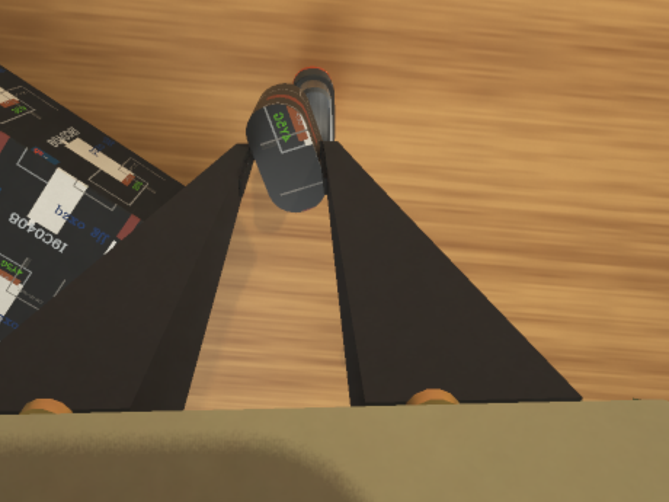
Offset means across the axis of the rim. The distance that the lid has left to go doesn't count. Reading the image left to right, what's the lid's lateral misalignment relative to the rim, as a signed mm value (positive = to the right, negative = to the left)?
-8.7 mm

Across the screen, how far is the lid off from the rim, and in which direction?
8.7 mm to the left

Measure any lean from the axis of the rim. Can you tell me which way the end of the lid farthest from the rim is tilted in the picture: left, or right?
Left

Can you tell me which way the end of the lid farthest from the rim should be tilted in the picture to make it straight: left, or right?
Right

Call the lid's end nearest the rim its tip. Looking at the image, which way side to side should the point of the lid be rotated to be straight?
Left

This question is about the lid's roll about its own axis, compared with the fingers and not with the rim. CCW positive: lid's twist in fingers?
+18°

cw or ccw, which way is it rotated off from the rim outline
ccw

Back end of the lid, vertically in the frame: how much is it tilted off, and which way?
3°, down

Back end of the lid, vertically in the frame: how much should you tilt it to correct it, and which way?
3°, up

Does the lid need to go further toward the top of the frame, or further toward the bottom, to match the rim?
Further toward the bottom
